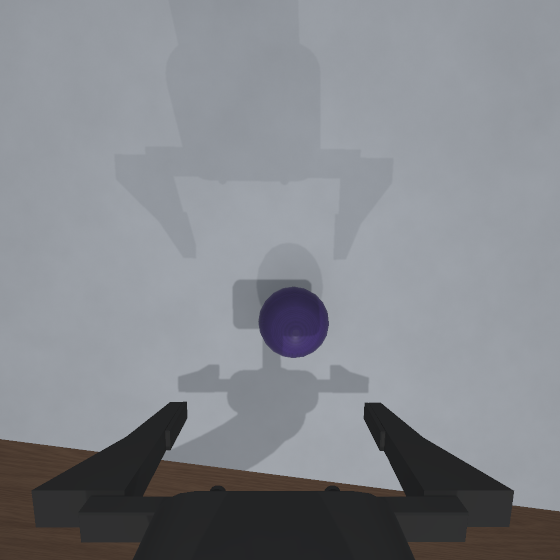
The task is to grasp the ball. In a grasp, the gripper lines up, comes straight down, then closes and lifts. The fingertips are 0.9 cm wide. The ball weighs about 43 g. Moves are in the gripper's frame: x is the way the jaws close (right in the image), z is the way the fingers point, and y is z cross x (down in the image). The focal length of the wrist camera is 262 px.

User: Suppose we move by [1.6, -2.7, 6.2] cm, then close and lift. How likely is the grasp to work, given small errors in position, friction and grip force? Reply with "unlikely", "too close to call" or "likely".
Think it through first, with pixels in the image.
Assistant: Open fingertips: [236, 323] and [359, 324]
Their height above the table: 2.6 cm
Way in: clear.
The fingers overlap it by 2.5 cm from their tips.
Width at the pads: 5.1 cm
Once gripped, the pads press on it about 5° from head-on.
Weight: about 43 g
Center of mass: [293, 321], 0.1 cm horizontally from the middle of where it's gripped
The pads can hold that.
Answer: likely

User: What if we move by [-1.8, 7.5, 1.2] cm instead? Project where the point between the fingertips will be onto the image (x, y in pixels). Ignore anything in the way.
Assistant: [244, 513]

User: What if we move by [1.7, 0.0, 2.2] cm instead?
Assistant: [304, 386]
